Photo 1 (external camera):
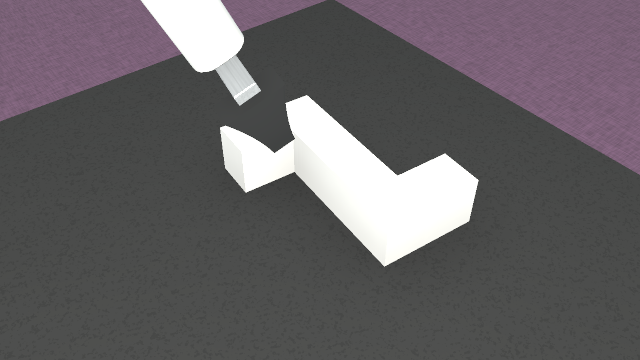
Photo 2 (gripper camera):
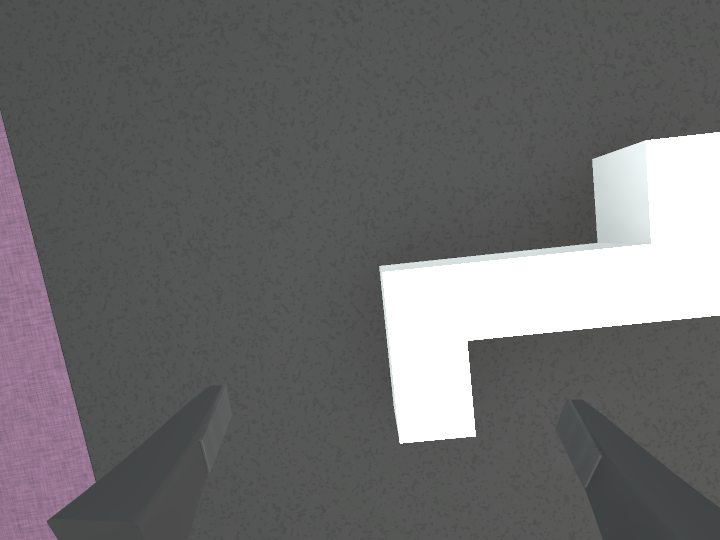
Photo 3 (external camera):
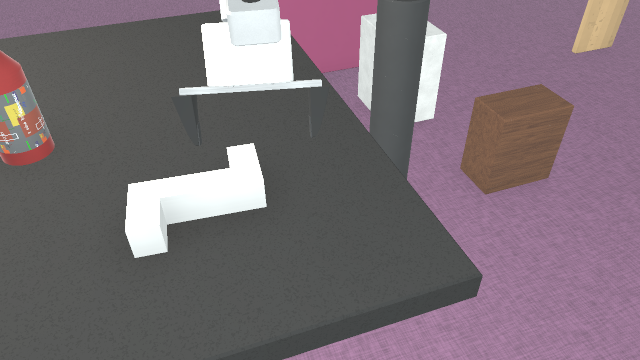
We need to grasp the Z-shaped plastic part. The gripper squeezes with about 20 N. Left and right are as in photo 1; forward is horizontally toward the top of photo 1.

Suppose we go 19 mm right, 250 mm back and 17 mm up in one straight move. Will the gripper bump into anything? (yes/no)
yes
